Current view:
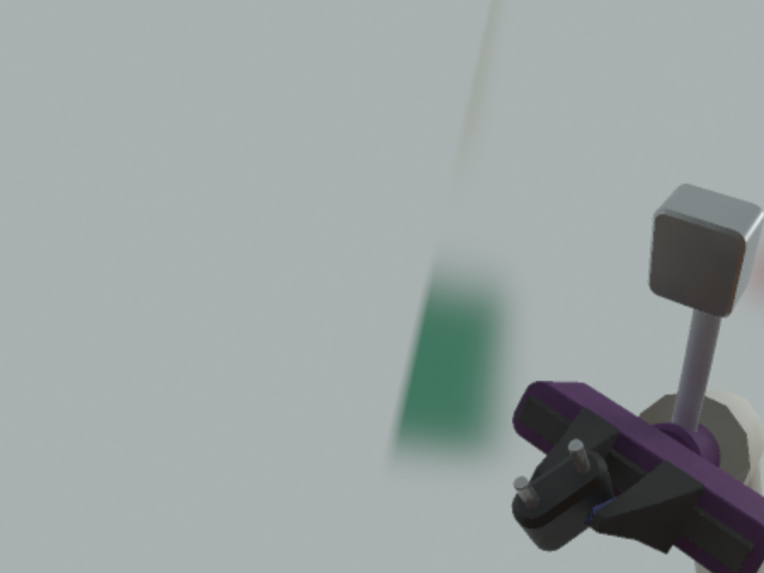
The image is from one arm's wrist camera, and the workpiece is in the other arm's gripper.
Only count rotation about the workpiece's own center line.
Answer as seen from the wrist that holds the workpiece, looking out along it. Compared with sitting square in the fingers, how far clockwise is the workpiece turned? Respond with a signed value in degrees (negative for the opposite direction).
-18
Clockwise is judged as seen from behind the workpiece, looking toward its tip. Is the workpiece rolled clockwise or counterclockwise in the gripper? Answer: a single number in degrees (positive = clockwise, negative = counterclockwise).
-18
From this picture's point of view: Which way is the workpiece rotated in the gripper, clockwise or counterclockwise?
Clockwise
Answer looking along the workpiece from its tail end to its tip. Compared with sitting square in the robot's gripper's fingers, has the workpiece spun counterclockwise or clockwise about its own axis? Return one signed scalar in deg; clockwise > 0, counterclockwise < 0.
-18
